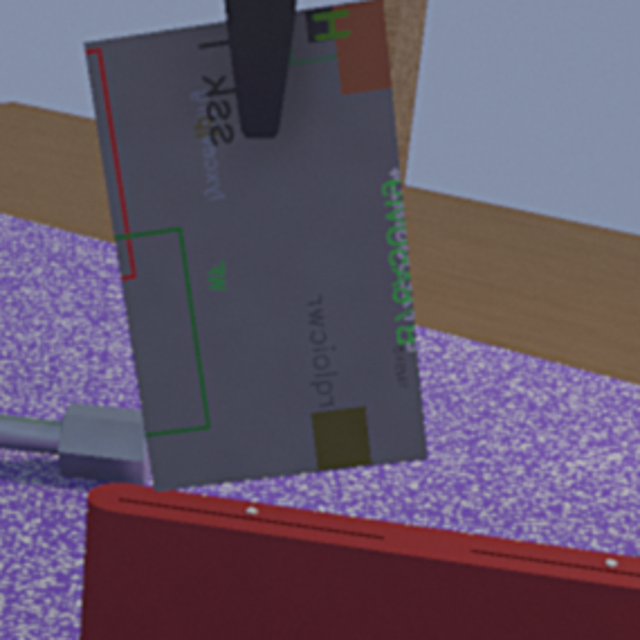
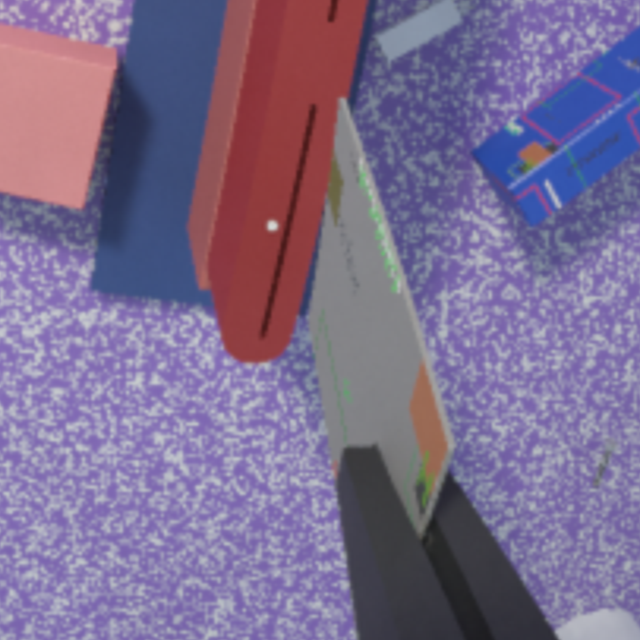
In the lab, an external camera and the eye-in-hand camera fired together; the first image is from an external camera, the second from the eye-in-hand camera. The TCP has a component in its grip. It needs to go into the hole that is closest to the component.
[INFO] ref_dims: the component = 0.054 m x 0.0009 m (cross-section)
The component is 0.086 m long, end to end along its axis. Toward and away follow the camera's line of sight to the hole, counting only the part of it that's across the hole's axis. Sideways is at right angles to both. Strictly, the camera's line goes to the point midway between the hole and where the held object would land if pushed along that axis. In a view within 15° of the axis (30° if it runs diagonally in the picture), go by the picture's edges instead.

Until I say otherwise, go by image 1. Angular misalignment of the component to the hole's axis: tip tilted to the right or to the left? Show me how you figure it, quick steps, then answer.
Tip at (289, 475)
50 mm back along its center line: (257, 221)
If it were straight, that would be at (317, 221)
The difference has a component of 59.5 px to the left
At about 5.41 px/mm, that's 59.5 / 5.41 = 11.0 mm
Its rear end leans asin(11.0 / 50) = 13° that way, so its tip points to the right
Final answer: Right
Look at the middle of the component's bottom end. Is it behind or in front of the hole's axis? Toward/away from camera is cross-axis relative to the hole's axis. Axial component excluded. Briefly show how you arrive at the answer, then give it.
Image 1: tip at (289, 475), hole at (249, 518)
Image 2: tip at (325, 217), hole at (288, 227)
Let g be the gap along the axis, d the offset away from image 1's camera, and s the offset to the right in image 1
s ≈ 7.2 mm
In image 1 it looks 9.1 mm out along the axis: 0.93 g + 0.38 d = 9.1
In image 2 it looks 7.8 mm across the axis (right is positive): -0.89 d + 0.46 s = 7.8
Solving: g = 11.8 mm, d = -5.0 mm
Final answer: In front
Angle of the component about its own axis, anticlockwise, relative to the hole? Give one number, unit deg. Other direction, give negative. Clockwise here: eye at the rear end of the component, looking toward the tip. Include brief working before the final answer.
Across its tip, its midline runs from (161, 491) to (421, 460)
Matched to the hole, that would run from (163, 485) to (421, 466)
So it's rolled about 8° anticlockwise
Final answer: 8
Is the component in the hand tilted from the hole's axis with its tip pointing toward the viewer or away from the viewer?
Toward
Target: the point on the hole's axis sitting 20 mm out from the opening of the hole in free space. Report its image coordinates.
(258, 424)
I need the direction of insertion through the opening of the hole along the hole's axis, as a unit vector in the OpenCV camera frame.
[-0.07, 0.92, 0.39]
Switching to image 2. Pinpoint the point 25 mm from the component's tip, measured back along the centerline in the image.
(344, 296)
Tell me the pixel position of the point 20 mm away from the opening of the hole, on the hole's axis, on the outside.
(305, 266)
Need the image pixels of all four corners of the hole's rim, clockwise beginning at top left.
(310, 108), (316, 109), (265, 336), (259, 335)
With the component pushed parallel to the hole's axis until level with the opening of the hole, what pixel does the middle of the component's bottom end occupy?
(314, 196)
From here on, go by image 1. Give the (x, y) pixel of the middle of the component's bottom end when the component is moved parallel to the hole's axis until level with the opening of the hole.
(283, 531)
